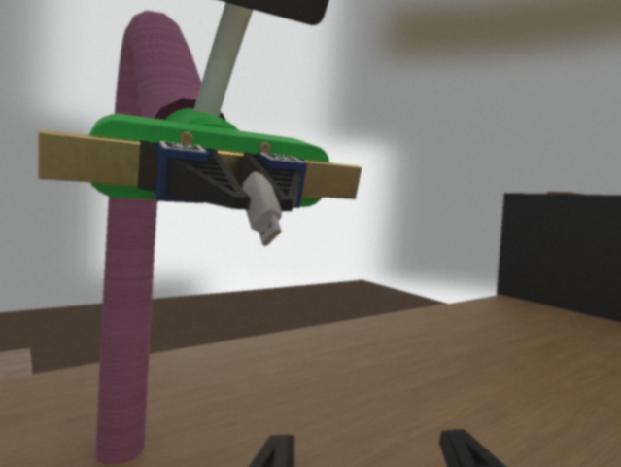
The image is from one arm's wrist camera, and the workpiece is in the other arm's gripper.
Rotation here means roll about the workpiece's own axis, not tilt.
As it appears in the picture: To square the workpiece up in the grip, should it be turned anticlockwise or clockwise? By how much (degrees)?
anticlockwise, 24 degrees
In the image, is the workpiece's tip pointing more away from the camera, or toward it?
toward
